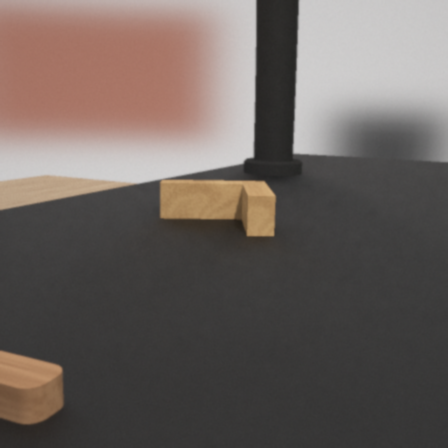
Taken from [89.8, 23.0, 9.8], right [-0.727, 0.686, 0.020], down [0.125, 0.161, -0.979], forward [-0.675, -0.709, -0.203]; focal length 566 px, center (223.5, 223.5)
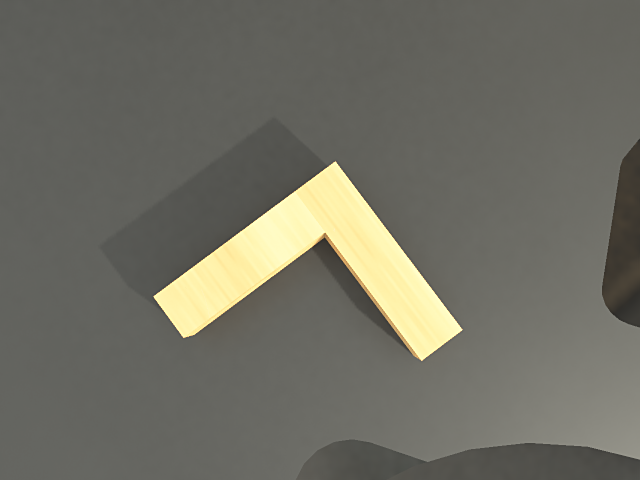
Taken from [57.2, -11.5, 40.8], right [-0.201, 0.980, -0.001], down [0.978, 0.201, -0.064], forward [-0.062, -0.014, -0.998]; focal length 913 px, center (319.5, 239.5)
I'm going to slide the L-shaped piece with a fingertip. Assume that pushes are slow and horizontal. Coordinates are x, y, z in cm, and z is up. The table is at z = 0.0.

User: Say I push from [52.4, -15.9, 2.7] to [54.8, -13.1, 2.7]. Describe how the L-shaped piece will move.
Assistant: It slides along with almost no turn.
